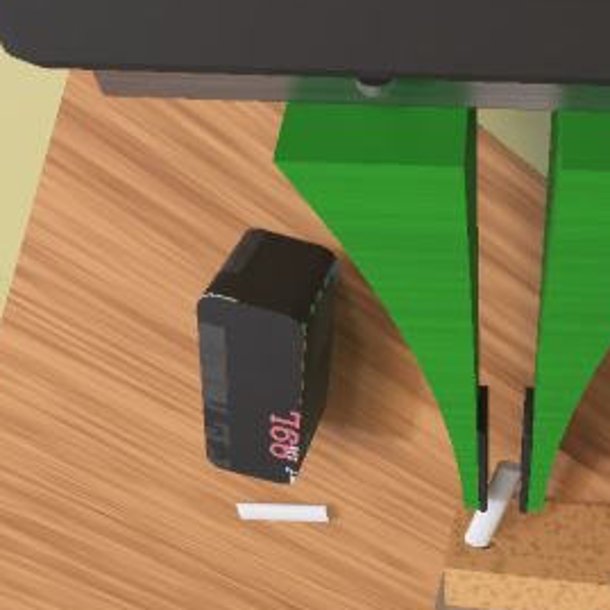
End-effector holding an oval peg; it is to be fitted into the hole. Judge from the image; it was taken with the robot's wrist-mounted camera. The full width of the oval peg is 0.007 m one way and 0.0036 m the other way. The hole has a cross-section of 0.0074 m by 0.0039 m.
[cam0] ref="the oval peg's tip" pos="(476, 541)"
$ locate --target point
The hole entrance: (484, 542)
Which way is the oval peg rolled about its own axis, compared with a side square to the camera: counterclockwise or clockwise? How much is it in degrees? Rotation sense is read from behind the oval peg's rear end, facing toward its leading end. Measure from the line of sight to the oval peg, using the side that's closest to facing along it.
Can't tell exactly from this view: somewhere between 2.0° counterclockwise and 30.0° counterclockwise. A closer look or another angle would help.
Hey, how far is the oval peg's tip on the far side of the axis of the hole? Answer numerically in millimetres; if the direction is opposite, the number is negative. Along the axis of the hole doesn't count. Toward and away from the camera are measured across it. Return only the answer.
-3
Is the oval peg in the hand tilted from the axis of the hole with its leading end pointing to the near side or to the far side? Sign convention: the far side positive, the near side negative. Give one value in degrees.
-1.8
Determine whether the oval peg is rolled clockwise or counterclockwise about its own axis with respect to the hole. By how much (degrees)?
Hard to tell from this view: probably between 15.0° clockwise and 13.0° counterclockwise. I'd look again from closer, or from another side.
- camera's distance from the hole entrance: 22.3 cm
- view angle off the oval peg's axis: 44.8°
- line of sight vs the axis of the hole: 40.0°
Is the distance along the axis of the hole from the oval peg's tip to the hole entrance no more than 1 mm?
no
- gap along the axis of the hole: 4 mm
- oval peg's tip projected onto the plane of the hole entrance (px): (476, 550)
